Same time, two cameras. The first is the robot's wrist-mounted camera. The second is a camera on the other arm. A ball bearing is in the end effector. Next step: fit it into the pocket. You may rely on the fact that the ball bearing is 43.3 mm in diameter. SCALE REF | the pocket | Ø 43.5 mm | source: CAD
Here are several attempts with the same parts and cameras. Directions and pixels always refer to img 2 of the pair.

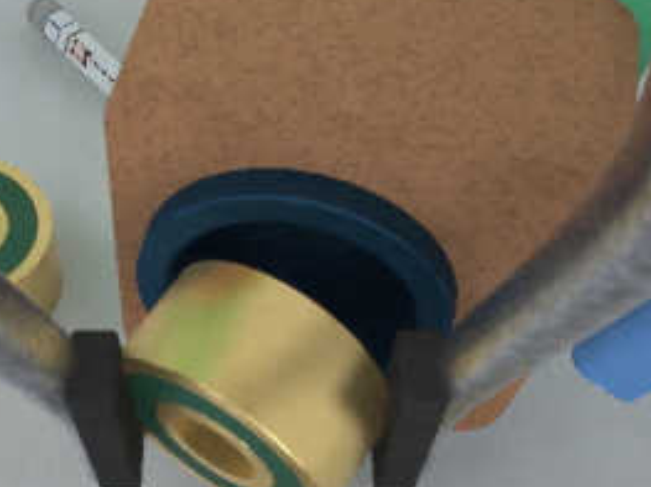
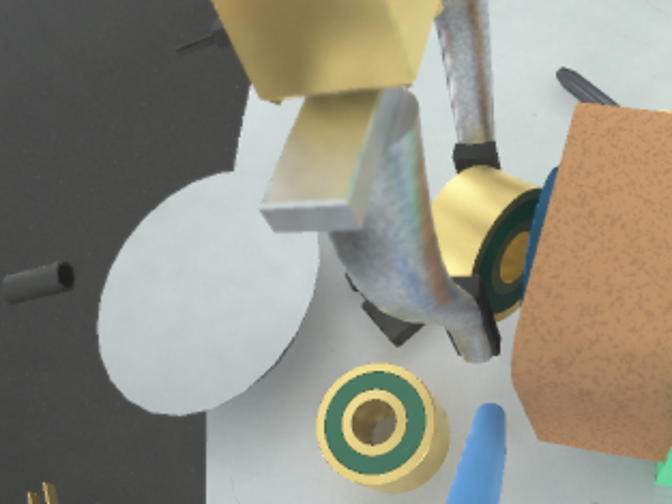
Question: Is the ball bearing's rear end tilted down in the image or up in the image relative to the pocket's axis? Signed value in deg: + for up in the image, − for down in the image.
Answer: 15
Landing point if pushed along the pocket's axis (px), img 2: (545, 261)

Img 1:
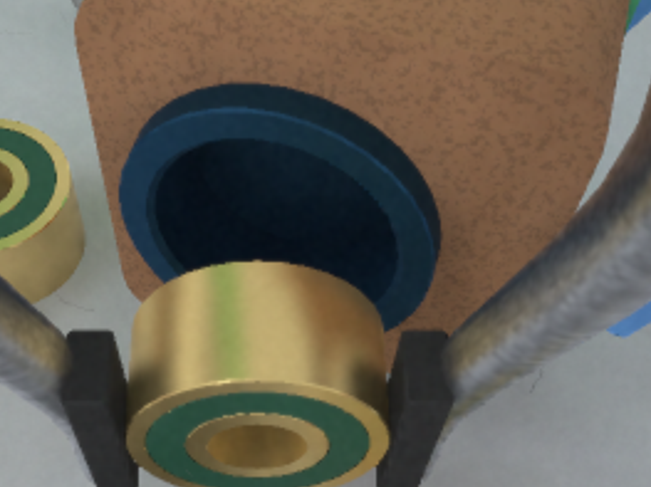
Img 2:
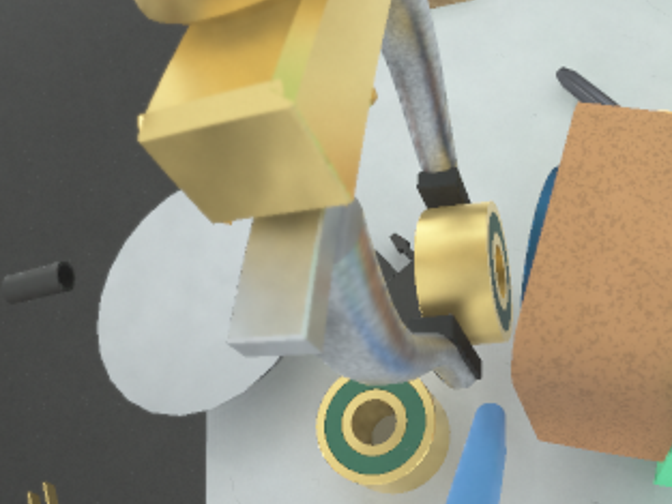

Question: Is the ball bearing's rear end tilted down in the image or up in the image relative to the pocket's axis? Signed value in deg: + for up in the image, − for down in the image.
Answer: -15
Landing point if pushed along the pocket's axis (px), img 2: (546, 278)
